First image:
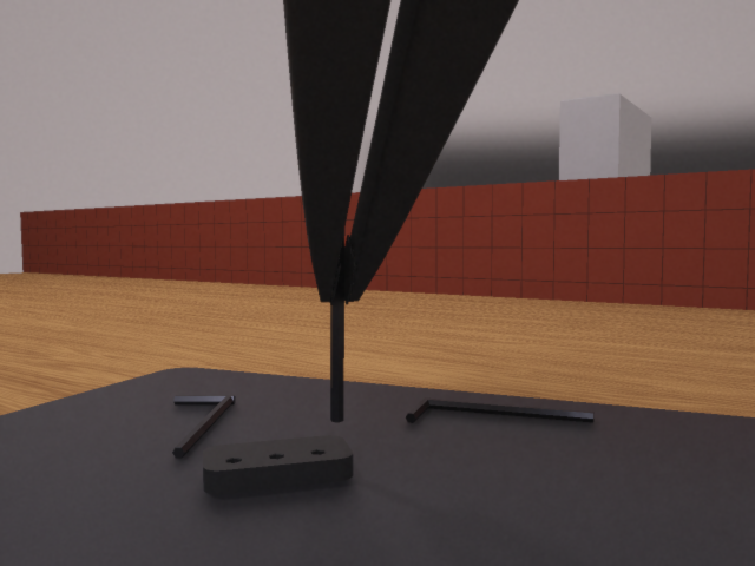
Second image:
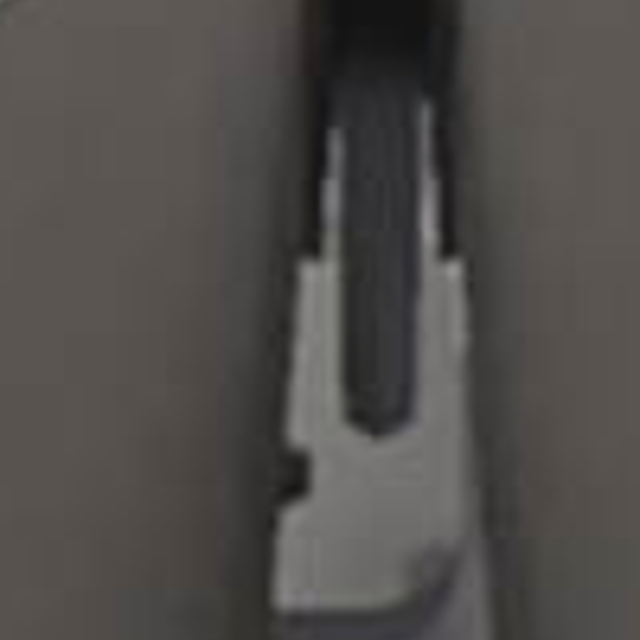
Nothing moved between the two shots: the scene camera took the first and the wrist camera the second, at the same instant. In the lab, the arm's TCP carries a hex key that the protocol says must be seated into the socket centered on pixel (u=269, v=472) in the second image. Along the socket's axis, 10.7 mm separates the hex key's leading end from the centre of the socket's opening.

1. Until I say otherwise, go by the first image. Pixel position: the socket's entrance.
(318, 452)

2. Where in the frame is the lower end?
(337, 420)

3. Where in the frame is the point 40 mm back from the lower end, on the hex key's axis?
(337, 308)

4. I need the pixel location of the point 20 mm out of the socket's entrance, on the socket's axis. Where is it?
(317, 396)

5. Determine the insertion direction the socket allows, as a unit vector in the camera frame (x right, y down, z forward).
[0.01, 1.00, 0.07]

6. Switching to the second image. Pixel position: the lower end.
(379, 403)

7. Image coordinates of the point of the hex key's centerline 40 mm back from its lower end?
(380, 94)

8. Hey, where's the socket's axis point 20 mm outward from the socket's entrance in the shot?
(258, 329)

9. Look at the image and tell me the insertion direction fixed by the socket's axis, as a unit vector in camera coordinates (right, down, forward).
[0.00, 0.52, 0.85]

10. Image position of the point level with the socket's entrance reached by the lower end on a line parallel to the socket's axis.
(379, 477)

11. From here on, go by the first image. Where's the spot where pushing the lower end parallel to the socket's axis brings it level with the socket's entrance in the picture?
(337, 450)

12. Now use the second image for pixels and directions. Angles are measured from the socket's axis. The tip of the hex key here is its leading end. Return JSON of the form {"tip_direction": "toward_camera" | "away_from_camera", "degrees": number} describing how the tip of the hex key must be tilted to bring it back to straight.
{"tip_direction": "toward_camera", "degrees": 3}

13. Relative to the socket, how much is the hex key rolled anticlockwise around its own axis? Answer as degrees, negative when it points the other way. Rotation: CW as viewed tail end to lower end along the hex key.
0

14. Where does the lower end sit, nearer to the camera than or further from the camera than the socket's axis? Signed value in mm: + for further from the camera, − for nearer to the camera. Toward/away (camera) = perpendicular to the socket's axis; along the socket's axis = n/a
-1

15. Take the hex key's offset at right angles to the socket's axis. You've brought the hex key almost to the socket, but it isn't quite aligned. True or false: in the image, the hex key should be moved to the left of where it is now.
True

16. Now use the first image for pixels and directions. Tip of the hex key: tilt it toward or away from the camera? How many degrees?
Toward, 3°

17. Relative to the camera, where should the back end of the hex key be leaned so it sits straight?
Away from the camera

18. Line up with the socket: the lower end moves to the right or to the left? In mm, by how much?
Left, 7 mm

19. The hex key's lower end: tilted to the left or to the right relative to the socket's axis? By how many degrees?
Left, 1 degree
